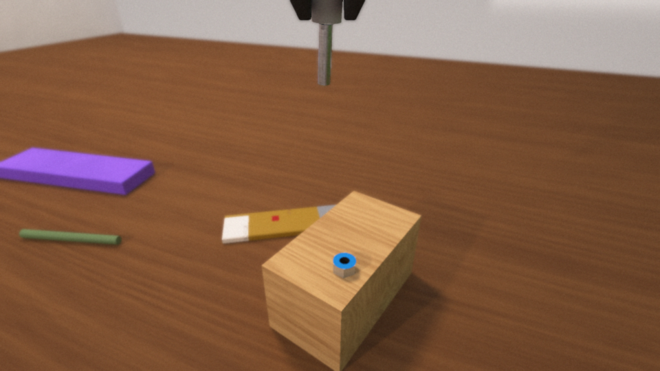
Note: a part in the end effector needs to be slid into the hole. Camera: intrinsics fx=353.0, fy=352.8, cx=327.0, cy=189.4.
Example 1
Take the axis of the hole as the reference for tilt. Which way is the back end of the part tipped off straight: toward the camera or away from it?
The back end is tipped toward the camera.

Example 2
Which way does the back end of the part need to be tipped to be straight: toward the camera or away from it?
The back end needs to be tipped away from the camera.

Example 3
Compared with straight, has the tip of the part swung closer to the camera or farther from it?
farther

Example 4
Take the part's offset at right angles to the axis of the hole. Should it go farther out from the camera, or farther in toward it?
Farther out from the camera, 3.9 mm.

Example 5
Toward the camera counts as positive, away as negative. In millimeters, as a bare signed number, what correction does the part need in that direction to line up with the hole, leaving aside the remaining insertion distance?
-3.9

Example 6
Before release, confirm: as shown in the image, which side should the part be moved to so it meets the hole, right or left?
Right

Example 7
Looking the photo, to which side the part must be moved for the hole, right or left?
Right

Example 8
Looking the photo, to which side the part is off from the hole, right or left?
Left

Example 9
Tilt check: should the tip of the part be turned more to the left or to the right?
right

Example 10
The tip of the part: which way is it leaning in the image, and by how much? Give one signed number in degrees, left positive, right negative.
3°
